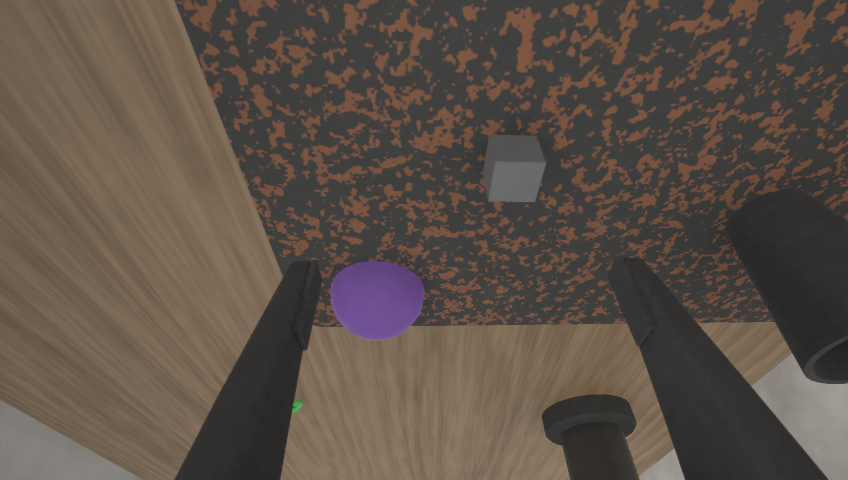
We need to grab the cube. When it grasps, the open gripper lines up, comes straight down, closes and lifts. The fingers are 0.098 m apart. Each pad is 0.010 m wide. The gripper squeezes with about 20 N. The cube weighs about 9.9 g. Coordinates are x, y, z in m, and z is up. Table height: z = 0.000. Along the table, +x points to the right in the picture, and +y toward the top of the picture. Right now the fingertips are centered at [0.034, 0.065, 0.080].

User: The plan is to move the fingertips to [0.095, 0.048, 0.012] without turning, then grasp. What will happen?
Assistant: It slips out as the fingers close.

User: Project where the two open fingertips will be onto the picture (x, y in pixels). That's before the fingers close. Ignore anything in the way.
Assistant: [474, 184] and [675, 182]

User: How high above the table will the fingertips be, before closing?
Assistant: 0.012 m

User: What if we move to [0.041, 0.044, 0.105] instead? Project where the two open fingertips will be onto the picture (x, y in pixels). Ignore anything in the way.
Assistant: [338, 368] and [635, 365]

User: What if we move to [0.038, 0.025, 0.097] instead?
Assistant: [340, 371] and [599, 368]

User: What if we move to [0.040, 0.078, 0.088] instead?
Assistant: [326, 259] and [651, 256]

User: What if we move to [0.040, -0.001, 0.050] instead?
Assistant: [364, 309] and [558, 307]

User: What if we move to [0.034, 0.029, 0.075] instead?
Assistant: [338, 318] and [577, 315]

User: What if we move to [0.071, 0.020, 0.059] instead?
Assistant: [426, 299] and [642, 297]

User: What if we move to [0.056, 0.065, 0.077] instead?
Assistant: [384, 260] and [670, 257]

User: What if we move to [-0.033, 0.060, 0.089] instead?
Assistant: [114, 302] and [412, 298]
